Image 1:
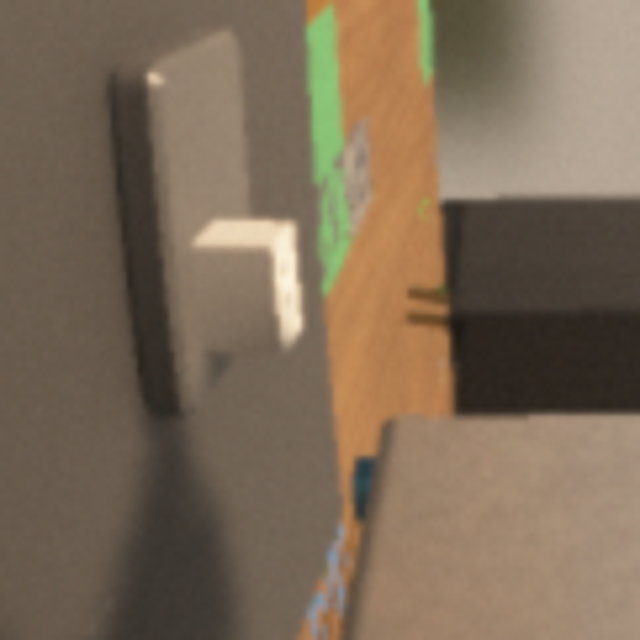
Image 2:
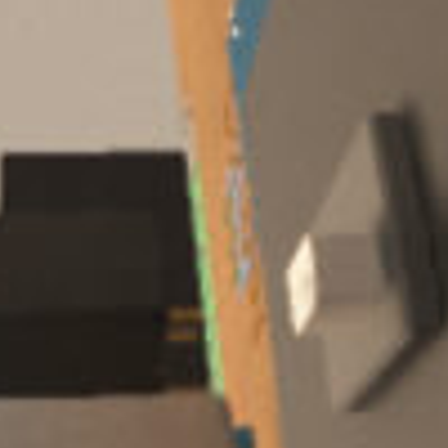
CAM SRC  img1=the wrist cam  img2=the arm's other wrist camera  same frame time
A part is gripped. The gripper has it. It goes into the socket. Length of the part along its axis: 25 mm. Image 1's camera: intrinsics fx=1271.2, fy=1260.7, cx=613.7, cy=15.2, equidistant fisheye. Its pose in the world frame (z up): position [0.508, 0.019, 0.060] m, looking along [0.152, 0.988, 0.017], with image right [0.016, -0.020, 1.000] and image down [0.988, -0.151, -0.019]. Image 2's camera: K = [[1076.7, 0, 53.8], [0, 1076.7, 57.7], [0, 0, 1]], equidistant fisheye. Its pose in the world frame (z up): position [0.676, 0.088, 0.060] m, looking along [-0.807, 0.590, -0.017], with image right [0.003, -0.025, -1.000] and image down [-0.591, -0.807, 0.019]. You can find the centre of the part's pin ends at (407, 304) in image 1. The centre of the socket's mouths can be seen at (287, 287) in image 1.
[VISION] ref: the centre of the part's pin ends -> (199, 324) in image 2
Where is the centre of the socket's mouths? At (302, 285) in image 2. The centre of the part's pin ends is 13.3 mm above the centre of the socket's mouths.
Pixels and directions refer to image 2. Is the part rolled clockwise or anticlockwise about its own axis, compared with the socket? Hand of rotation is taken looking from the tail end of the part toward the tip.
anticlockwise
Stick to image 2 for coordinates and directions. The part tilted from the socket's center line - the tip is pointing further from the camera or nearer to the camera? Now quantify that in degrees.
Unclear from this view: probably between 16° nearer and 12° further. A closer look or another angle would help.
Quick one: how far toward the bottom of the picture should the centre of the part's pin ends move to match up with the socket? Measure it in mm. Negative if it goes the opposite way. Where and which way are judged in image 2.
-4.1
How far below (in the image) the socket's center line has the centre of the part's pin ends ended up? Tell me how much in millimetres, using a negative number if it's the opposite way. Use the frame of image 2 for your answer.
4.1
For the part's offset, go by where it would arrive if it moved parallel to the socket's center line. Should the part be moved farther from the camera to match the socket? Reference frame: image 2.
Yes
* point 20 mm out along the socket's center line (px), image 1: (477, 288)
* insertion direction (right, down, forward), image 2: [1.00, -0.02, 0.02]
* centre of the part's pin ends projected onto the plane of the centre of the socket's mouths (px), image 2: (306, 318)
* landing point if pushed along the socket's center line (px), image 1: (277, 302)
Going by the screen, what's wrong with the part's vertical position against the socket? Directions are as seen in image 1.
It's low
